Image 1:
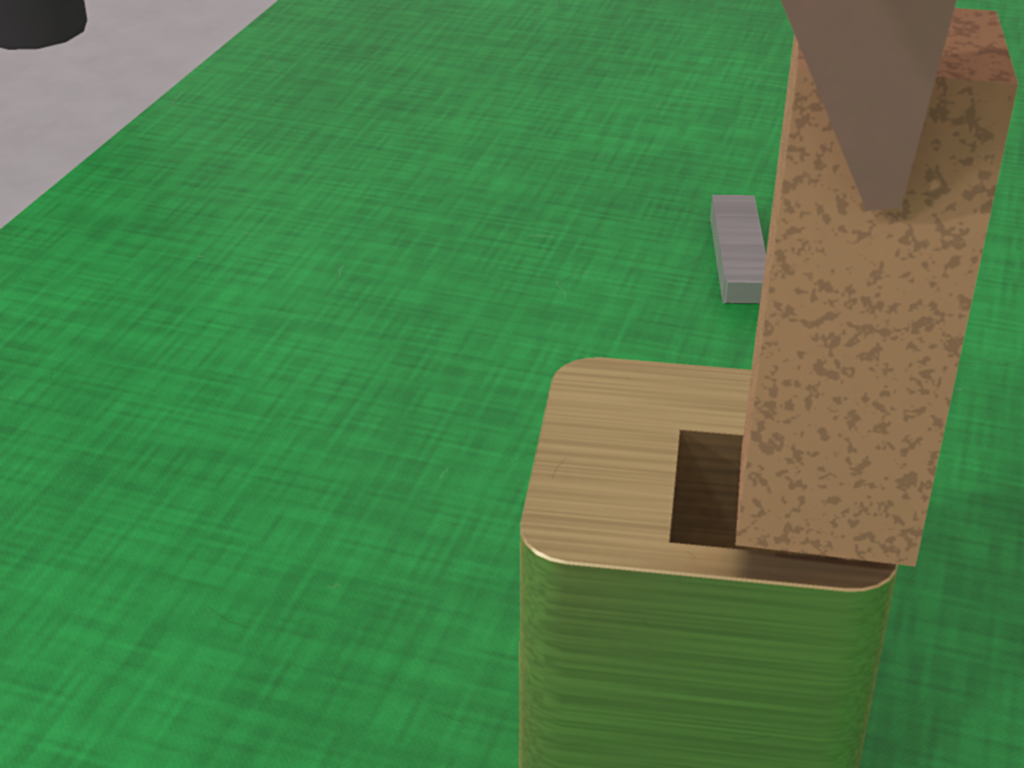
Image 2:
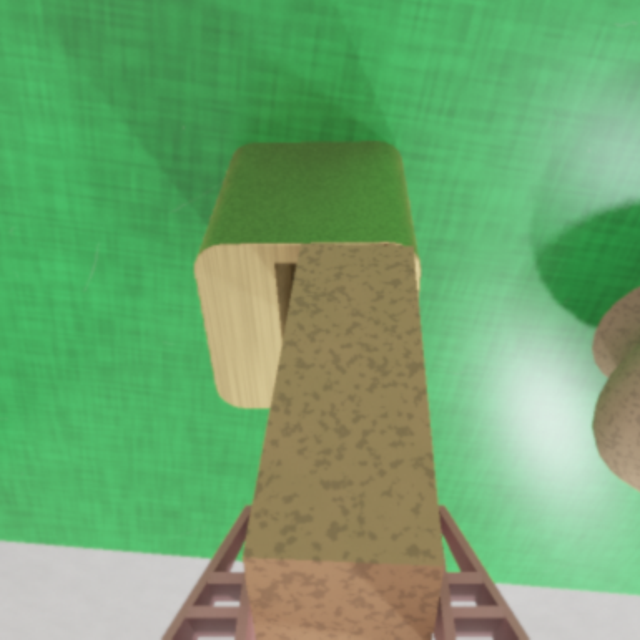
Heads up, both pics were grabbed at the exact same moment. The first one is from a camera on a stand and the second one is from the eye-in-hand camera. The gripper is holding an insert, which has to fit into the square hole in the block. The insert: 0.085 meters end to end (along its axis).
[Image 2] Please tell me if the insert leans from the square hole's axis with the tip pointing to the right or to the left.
Right
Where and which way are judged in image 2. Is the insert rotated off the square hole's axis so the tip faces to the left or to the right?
Right
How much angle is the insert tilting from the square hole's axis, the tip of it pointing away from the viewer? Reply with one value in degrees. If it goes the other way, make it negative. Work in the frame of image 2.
0.9
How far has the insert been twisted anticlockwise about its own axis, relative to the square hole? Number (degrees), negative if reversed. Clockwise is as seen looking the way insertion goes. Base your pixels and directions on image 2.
-1.0
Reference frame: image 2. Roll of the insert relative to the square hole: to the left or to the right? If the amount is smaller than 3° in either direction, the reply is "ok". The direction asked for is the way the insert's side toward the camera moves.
ok
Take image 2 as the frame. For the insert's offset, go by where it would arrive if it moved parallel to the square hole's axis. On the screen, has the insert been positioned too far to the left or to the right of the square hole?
It has been positioned too far to the right.
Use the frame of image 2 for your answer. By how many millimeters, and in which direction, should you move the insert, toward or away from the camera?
10 mm away from the camera
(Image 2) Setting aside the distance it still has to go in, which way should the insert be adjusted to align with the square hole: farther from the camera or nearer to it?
Farther
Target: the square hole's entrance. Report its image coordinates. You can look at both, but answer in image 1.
(766, 491)
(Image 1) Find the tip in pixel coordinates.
(824, 502)
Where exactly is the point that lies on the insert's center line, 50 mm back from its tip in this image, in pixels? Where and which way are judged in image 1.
(866, 249)
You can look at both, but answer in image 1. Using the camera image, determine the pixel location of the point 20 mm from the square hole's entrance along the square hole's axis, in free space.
(777, 401)
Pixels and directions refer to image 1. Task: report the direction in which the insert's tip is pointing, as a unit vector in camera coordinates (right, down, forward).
[-0.02, 0.84, 0.54]
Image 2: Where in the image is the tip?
(356, 289)
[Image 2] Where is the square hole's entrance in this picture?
(335, 308)
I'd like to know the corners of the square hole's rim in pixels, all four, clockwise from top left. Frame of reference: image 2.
(274, 263), (393, 261), (390, 349), (282, 350)
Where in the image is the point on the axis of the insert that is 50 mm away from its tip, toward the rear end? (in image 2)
(350, 436)
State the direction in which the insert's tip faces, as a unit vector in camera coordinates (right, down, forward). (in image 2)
[0.04, -0.54, 0.84]
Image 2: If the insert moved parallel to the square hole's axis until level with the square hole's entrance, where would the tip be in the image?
(356, 281)
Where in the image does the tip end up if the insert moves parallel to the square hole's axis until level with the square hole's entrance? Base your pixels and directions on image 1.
(821, 518)
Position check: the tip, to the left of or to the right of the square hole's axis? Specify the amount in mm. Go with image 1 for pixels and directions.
Right, 10 mm
